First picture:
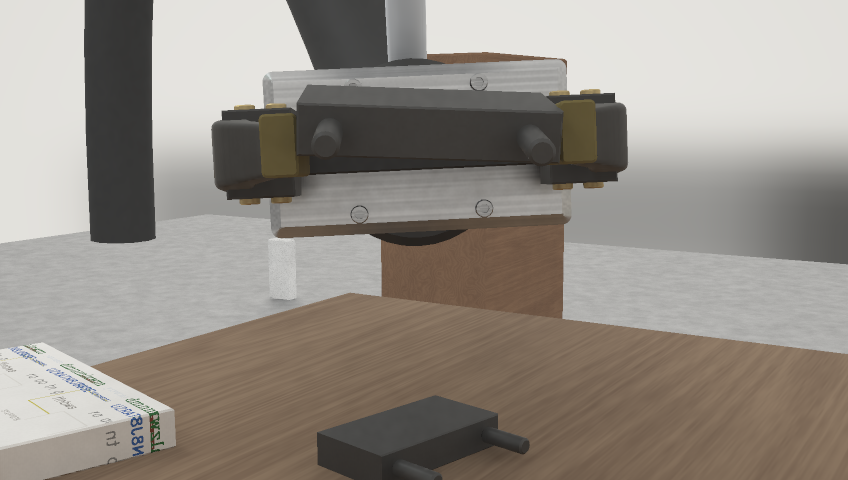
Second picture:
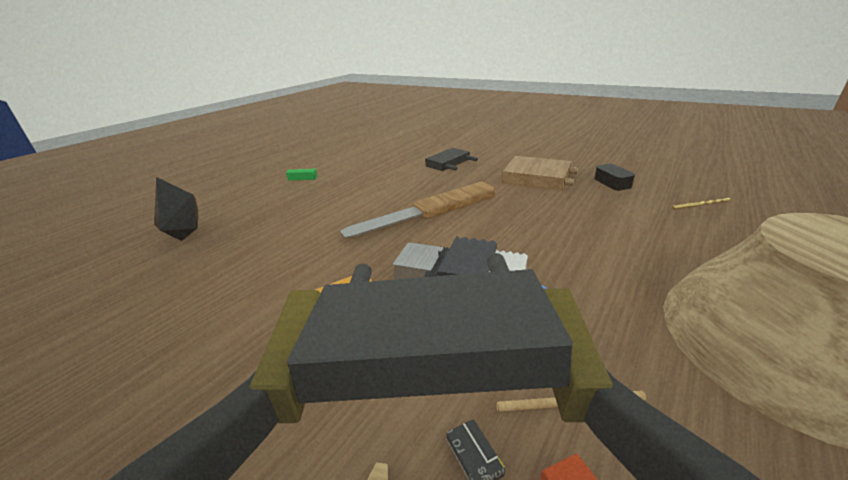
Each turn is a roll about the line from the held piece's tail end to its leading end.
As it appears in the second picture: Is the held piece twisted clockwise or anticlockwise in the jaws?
Anticlockwise
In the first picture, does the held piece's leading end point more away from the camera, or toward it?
Toward
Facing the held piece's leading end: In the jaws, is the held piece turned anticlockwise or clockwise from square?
Clockwise
